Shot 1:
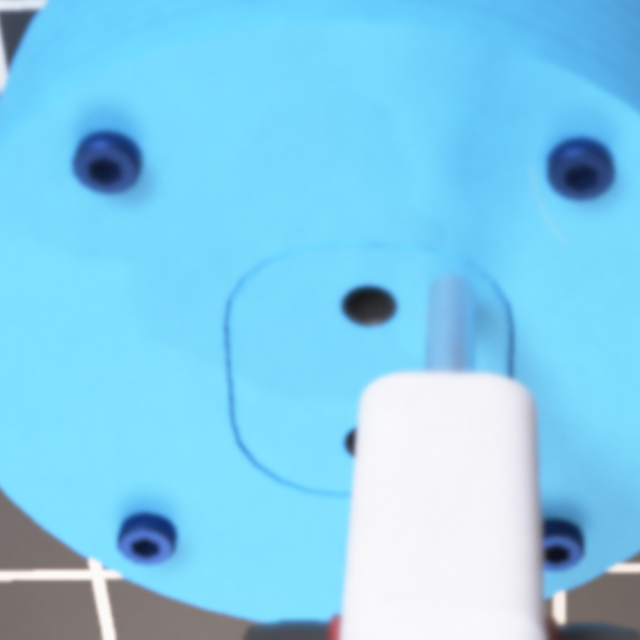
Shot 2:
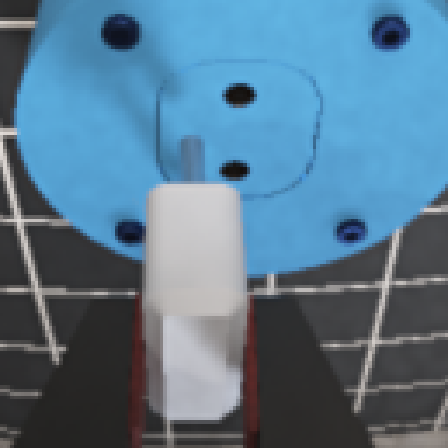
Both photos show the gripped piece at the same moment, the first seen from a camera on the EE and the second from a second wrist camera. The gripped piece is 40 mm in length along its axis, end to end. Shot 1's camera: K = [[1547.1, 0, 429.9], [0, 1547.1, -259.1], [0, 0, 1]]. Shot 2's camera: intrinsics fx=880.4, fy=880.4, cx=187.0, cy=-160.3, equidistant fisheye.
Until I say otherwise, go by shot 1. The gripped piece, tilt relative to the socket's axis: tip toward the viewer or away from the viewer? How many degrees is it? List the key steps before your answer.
If it were straight, the gripped piece would be seen about 48° from end-on
It's seen about 49° from end-on
Its rear end leans 49 - 48 = 1° away from the viewer, so its tip points toward the viewer
=> Toward, 1°

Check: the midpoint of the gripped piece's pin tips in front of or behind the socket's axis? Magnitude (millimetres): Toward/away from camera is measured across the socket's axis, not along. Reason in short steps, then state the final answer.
Shot 1: tip at x=450, y=360, socket at x=369, y=376
Shot 2: tip at x=191, y=179, socket at x=237, y=134
Let g be the gap along the axis, d the offset away from shot 1's camera, and s the offset to the right in shot 1
s ≈ 7.8 mm
In shot 1 it looks -1.7 mm out along the axis: 0.75 g + 0.66 d - 0.02 s = -1.7
In shot 2 it looks 7.7 mm out along the axis: 0.71 g - 0.7 d - 0.07 s = 7.7
Solving: g = 4.4 mm, d = -7.3 mm
=> In front, 7.3 mm

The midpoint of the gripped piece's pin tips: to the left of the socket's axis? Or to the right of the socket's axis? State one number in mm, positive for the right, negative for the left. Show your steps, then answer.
Tip at x=450, y=360, socket at x=369, y=376
Gap along the axis ≈ 4.4 mm
Pushed straight in, it lands at x=450, y=325
Its miss has a component of 79.1 px to the right
Scale that way ≈ 10.17 px/mm
Offset = 79.1 / 10.17 = 7.8 mm
=> 7.8

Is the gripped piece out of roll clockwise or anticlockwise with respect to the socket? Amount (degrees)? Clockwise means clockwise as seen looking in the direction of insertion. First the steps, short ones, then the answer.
Across its tip, its midline runs from x=428, y=360 to x=472, y=361
Matched to the socket, that would run from x=428, y=360 to x=472, y=361
So it's rolled about 0°
=> 0°
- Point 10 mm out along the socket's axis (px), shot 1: x=365, y=463
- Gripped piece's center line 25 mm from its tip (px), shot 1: x=445, y=612
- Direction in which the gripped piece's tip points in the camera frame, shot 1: [0.03, -0.45, 0.89]
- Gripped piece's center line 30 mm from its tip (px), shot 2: x=193, y=319
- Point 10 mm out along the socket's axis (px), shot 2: x=239, y=176
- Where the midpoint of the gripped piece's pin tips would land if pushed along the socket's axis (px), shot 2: x=191, y=161

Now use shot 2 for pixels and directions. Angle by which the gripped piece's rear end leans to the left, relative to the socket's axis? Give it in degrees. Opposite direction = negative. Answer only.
-1

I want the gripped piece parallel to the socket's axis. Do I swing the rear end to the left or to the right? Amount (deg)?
Left, 1°
